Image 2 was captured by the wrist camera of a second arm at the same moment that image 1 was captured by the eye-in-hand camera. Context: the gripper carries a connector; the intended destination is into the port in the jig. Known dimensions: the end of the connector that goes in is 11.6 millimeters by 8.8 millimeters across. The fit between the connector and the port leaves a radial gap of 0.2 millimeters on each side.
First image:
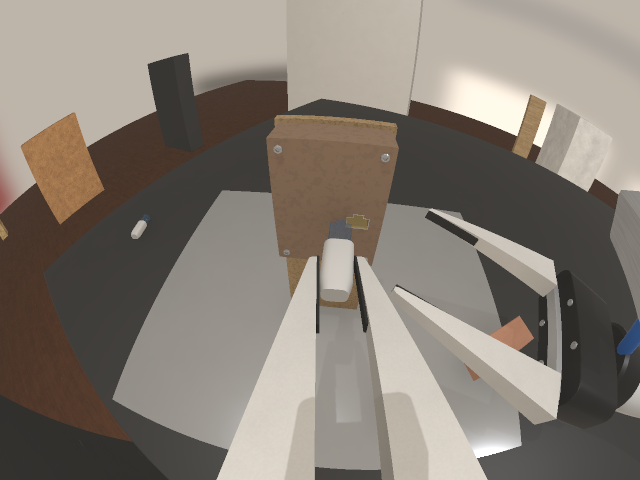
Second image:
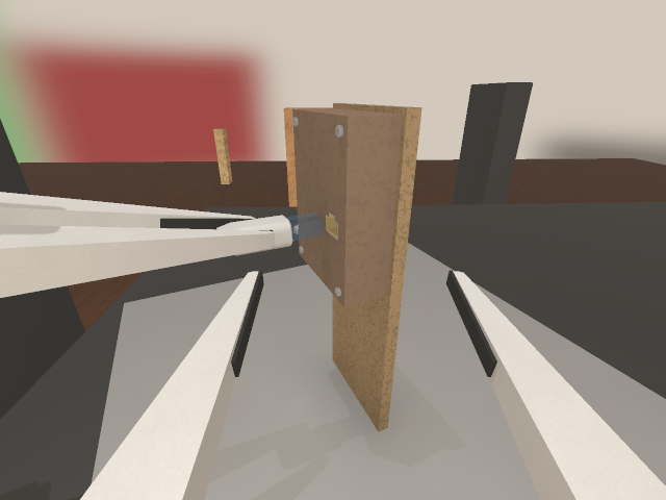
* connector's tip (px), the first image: (340, 227)
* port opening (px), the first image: (357, 223)
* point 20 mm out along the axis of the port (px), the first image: (356, 249)
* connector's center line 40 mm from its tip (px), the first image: (335, 287)
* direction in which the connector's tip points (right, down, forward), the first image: [0.12, -0.69, 0.71]
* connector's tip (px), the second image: (318, 225)
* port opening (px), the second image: (331, 227)
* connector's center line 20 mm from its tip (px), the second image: (276, 231)
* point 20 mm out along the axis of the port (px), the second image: (288, 234)
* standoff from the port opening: 2.9 mm
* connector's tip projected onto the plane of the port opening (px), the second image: (323, 224)
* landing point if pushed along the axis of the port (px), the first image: (341, 224)

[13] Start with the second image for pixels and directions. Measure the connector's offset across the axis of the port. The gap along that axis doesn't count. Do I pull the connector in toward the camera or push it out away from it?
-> Pull it in toward the camera, 8.9 mm.

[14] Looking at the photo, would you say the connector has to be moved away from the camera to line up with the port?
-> No

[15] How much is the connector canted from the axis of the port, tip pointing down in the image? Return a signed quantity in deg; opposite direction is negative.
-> 0.0

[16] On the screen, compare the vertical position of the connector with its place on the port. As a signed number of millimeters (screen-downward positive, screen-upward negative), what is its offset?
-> -1.9 mm

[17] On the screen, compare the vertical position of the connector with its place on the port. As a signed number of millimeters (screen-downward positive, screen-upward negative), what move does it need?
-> +1.9 mm
